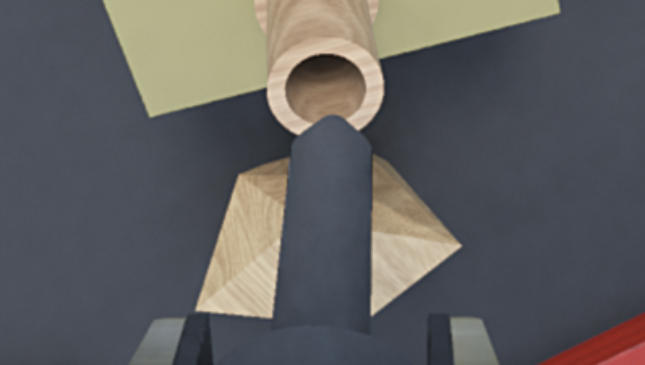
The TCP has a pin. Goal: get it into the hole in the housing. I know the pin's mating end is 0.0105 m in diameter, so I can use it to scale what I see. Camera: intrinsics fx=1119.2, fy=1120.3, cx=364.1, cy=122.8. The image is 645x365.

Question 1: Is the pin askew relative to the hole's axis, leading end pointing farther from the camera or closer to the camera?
Closer
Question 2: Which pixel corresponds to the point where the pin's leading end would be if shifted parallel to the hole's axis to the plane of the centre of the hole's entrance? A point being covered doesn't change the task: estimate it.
(328, 86)
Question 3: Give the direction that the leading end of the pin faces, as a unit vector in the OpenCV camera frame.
[0.01, -0.58, 0.82]
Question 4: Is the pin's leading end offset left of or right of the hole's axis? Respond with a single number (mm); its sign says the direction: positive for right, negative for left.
+0.5
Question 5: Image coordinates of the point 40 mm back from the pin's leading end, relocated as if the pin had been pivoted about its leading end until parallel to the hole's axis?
(354, 326)
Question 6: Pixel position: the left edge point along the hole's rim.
(285, 94)
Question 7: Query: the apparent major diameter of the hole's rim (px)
81 px
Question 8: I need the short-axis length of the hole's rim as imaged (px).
71 px
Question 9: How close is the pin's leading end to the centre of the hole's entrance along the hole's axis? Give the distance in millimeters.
11.5 mm
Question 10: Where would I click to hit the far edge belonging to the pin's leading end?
(334, 140)
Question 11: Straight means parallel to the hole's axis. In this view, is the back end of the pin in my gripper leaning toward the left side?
Yes
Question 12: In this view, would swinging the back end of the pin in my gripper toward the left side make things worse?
Yes
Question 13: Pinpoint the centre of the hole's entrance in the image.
(325, 89)
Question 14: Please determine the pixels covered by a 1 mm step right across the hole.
7.1
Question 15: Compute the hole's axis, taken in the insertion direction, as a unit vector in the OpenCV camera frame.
[-0.08, -0.50, 0.86]
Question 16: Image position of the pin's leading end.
(333, 127)
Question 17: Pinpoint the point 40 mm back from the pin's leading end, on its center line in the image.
(319, 353)
